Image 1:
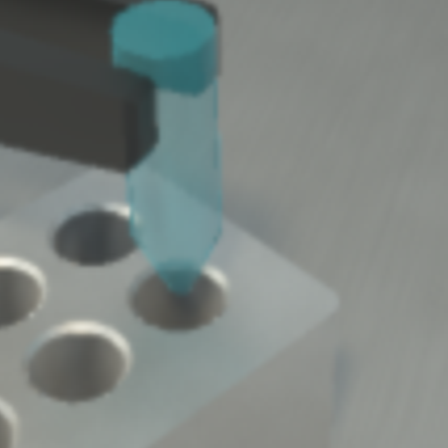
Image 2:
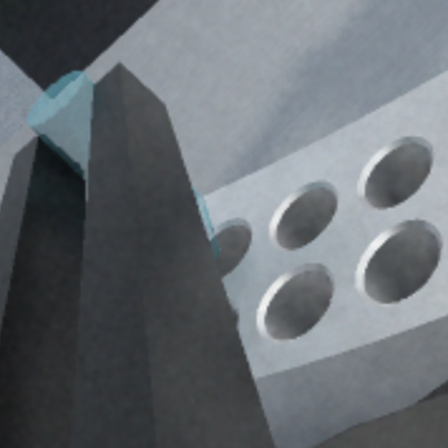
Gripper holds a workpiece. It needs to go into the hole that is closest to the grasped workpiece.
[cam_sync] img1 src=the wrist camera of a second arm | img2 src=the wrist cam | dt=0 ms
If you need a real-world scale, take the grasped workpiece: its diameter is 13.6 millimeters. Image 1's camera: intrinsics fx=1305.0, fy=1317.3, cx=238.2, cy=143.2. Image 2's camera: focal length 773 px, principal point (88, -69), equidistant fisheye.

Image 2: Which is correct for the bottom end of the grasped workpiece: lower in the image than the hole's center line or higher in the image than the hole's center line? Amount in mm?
1.7 mm lower

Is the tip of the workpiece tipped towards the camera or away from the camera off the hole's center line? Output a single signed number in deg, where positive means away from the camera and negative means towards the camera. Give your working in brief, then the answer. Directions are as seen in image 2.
If it were straight, the workpiece would be seen about 56° from end-on
It's seen about 55° from end-on
Its back end leans 56 - 55 = 1° towards the camera, so its tip points away from the camera
=> 1

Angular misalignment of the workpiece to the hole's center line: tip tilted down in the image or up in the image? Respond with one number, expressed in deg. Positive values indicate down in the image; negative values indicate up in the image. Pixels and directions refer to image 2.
3

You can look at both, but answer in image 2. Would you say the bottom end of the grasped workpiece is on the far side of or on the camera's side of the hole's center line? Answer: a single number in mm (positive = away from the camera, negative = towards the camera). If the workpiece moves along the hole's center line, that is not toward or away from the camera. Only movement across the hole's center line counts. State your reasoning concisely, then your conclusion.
Image 2: tip at (213, 256), hole at (220, 250)
Image 1: tip at (180, 285), hole at (178, 294)
Let g be the gap along the axis, d the offset away from image 2's camera, and s the offset downward in image 2
s ≈ 1.7 mm
In image 2 it looks 0.3 mm out along the axis: 0.83 g + 0.55 d = 0.3
In image 1 it looks 0.3 mm across the axis (right is positive): 0.99 d + 0.13 s = 0.3
Solving: g = 0.3 mm, d = 0.1 mm
=> 0.1
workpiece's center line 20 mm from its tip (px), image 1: (174, 187)
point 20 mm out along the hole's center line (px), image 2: (155, 193)
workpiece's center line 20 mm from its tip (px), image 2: (152, 196)
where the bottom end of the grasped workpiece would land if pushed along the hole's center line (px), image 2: (214, 256)
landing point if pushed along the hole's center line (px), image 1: (180, 286)

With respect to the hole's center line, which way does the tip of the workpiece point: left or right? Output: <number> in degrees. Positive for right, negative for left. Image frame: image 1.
1
